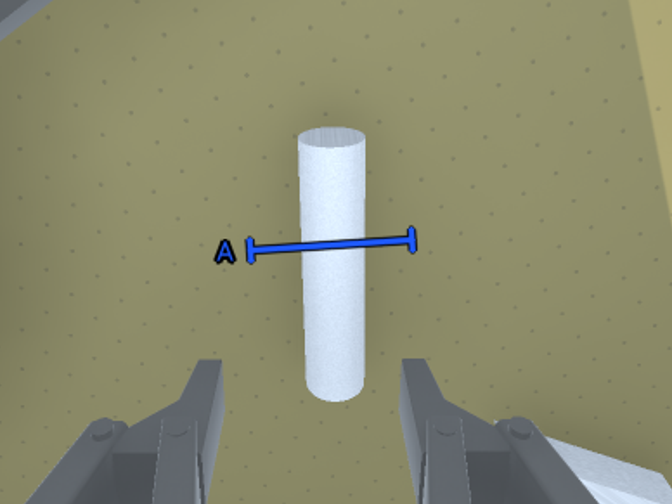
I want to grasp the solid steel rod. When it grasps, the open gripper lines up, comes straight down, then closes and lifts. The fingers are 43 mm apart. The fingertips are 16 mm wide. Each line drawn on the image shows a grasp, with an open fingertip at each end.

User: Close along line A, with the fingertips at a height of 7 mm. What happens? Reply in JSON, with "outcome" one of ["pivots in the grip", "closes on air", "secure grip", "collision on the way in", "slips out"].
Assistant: {"outcome": "secure grip"}
